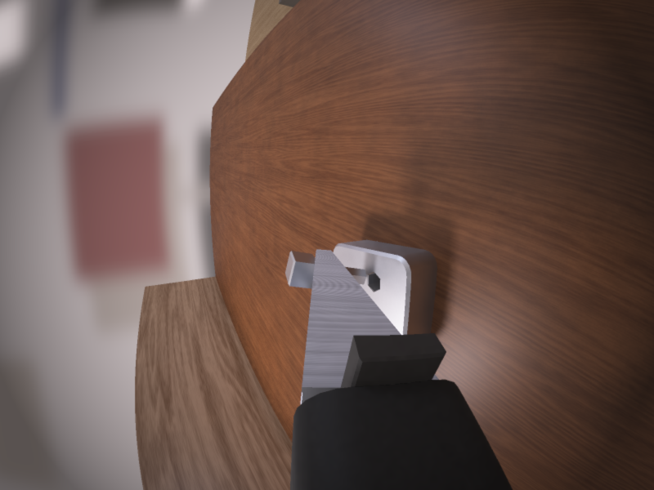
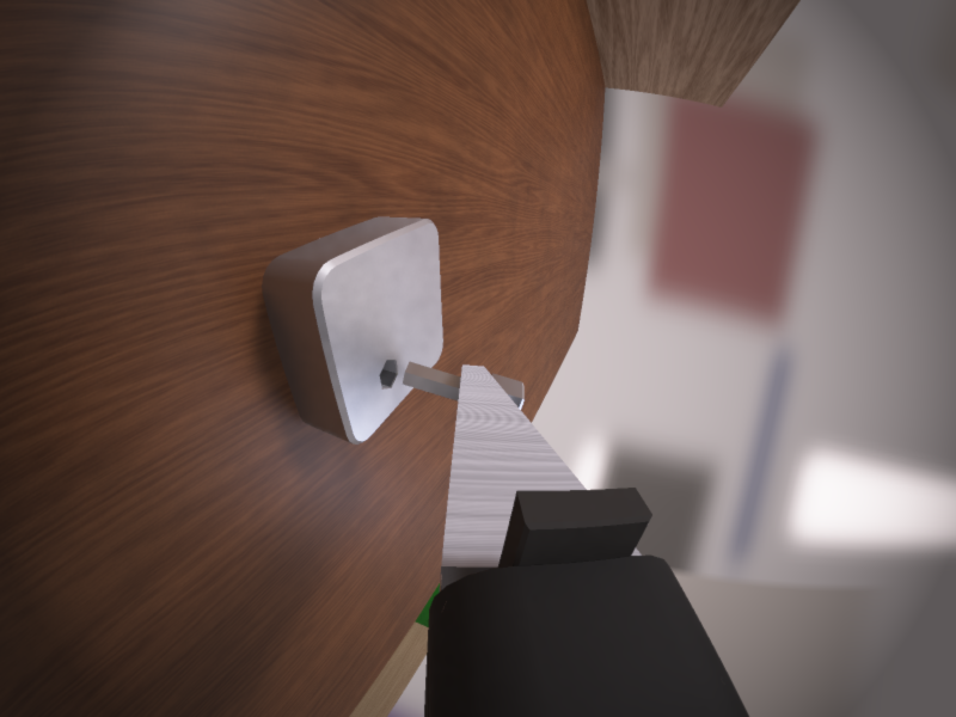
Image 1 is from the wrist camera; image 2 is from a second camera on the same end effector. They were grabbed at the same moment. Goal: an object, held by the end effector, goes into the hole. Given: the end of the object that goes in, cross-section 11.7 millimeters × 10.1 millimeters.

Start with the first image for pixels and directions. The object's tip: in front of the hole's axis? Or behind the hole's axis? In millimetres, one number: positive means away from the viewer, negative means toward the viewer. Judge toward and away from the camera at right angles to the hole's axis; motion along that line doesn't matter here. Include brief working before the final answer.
The first image: tip at (362, 277), hole at (373, 282)
The second image: tip at (406, 373), hole at (389, 374)
Let g be the gap along the axis, d the offset away from the first image's camera, and s the offset downward in the first image
s ≈ -5.0 mm
In the first image it looks 6.6 mm out along the axis: 0.77 g + 0.64 d + 0.01 s = 6.6
In the second image it looks -2.4 mm across the axis (down is positive): -0.89 d - 0.45 s = -2.4
Solving: g = 4.3 mm, d = 5.2 mm
Answer: 5.2
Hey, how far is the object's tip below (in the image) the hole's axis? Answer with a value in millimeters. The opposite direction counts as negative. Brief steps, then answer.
Tip at (362, 277), hole at (373, 282)
Gap along the axis ≈ 4.4 mm
Pushed straight in, it lands at (367, 276)
Its miss has a component of 7.4 px toward the top of the picture
Scale that way ≈ 1.47 px/mm
Offset = 7.4 / 1.47 = 5.0 mm
Answer: -5.0
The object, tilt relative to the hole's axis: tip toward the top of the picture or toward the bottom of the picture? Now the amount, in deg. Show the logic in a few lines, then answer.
Tip at (362, 277)
50 mm back along its center line: (289, 267)
If it were straight, that would be at (294, 292)
The difference has a component of 25.8 px toward the top of the picture
At about 1.68 px/mm, that's 25.8 / 1.68 = 15.4 mm
Its back end leans asin(15.4 / 50) = 18° that way, so its tip points toward the bottom of the picture
Answer: Down, 18°
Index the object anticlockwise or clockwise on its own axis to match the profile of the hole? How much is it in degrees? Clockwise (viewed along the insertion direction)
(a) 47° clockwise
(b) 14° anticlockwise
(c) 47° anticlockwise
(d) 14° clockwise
b
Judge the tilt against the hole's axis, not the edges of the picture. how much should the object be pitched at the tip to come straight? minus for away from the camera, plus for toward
-7°
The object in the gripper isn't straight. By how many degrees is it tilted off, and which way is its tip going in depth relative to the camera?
7°, tip toward the camera
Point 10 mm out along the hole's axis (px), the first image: (362, 285)
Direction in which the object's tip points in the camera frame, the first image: [0.93, 0.16, 0.34]
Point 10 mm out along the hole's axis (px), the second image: (409, 379)
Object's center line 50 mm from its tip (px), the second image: (517, 406)
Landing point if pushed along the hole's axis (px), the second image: (398, 371)
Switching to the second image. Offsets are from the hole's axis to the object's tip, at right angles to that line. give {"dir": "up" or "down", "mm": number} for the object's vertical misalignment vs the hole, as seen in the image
{"dir": "up", "mm": 2.3}
